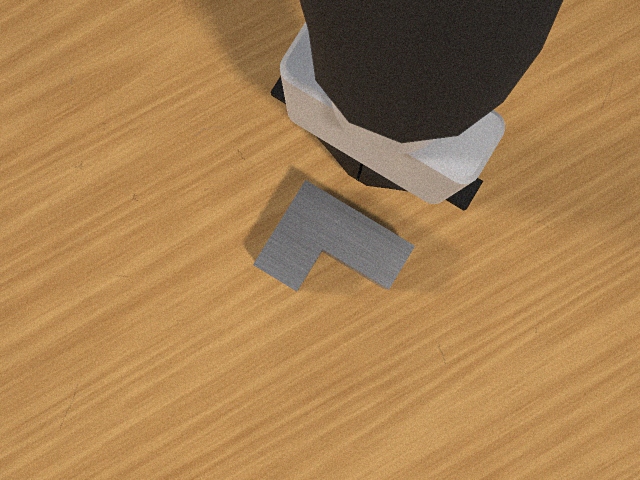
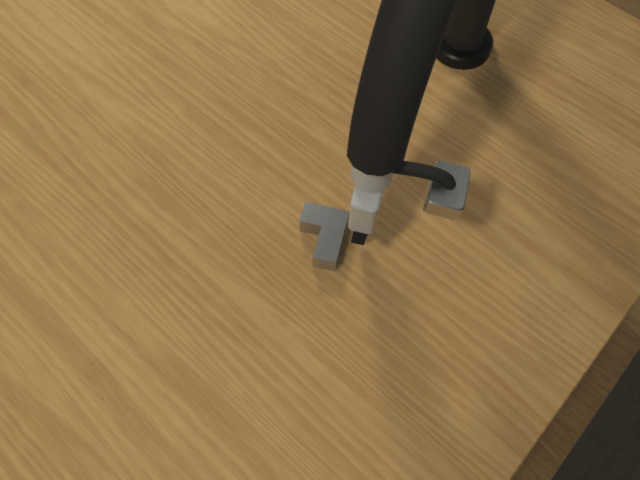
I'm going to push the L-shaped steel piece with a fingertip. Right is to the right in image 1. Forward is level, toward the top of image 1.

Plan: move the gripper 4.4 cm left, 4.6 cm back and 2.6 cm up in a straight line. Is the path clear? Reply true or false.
false
